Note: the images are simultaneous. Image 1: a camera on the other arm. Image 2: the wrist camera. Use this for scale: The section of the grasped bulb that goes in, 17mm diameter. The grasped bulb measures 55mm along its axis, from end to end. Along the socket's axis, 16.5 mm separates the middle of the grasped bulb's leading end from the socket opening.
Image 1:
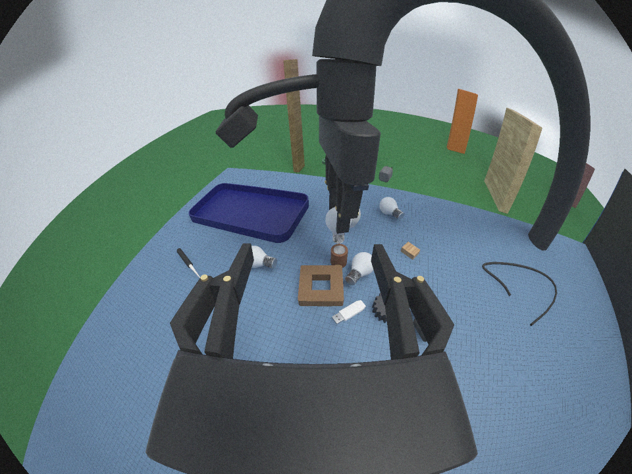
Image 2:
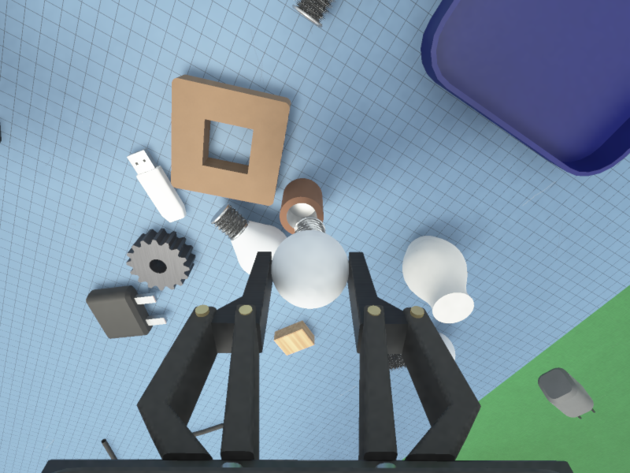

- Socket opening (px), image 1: (339, 249)
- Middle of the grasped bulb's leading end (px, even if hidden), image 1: (338, 239)
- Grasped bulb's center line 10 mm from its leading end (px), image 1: (338, 234)
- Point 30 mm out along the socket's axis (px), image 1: (340, 235)
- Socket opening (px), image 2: (301, 217)
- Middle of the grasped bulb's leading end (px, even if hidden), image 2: (310, 230)
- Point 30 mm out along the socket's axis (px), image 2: (300, 244)
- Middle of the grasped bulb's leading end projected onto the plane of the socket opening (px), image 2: (310, 216)
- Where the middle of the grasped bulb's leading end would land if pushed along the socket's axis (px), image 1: (338, 247)
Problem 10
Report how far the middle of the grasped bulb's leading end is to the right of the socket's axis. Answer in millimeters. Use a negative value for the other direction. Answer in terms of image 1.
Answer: -2
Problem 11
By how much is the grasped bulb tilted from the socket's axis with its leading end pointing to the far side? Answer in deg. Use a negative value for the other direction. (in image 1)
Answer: 1
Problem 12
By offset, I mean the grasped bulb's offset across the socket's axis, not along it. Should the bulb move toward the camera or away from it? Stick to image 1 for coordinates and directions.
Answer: toward
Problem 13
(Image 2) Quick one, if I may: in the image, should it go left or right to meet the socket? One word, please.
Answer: left
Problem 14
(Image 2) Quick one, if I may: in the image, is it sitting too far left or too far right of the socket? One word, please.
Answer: right
